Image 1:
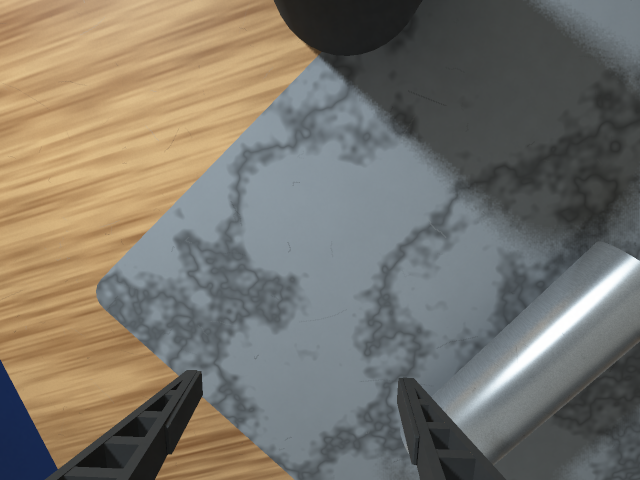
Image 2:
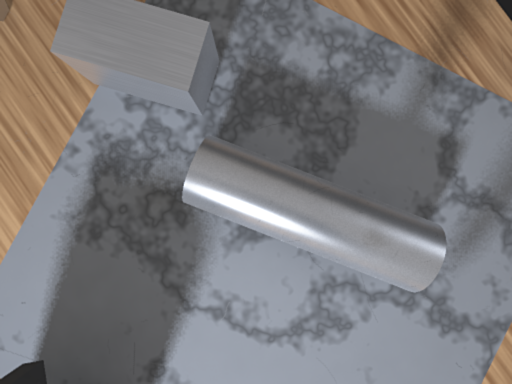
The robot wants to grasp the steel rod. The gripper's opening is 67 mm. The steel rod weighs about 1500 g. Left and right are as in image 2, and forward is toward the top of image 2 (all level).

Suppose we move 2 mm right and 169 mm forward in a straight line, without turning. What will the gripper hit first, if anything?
Nothing
